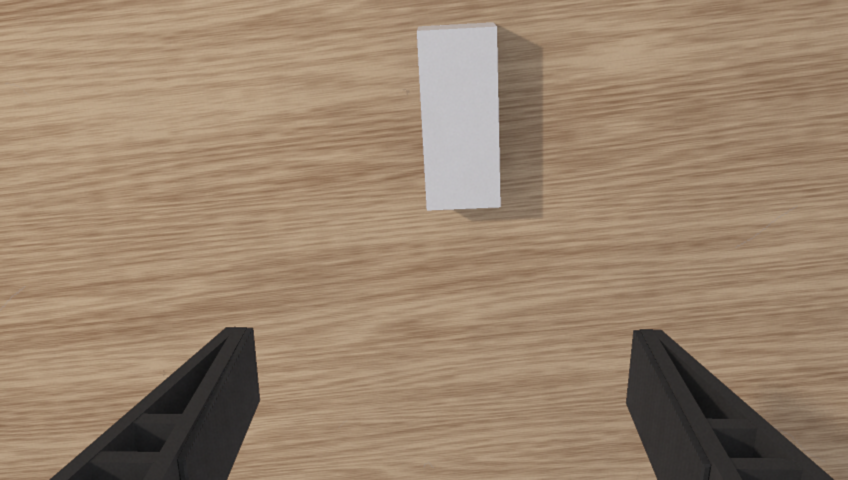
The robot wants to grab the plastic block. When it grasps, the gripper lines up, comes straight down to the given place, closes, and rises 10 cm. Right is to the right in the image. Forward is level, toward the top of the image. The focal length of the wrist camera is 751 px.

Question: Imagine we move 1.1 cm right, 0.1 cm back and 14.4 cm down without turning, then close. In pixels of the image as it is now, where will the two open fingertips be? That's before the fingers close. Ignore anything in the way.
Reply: [381, 164] and [567, 165]

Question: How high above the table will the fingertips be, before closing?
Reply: 0.6 cm

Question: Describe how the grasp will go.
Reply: It's held firmly, and lifts cleanly.

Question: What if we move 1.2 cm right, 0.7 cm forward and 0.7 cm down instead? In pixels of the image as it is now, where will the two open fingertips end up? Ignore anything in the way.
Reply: [327, 312] and [689, 314]

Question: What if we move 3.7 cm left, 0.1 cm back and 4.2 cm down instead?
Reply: [141, 274] and [425, 276]

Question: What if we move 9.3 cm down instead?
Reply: [330, 206] and [555, 206]
